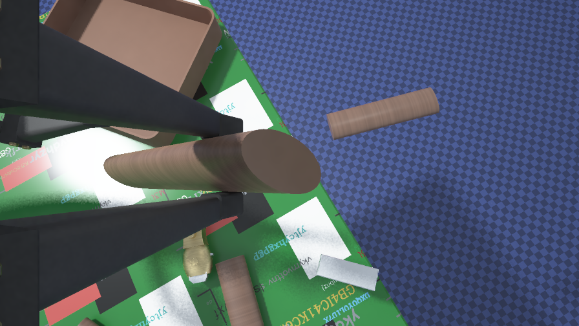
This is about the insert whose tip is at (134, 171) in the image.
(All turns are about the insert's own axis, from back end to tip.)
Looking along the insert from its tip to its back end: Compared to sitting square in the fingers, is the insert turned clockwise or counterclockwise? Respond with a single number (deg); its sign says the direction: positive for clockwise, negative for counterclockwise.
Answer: -17.7
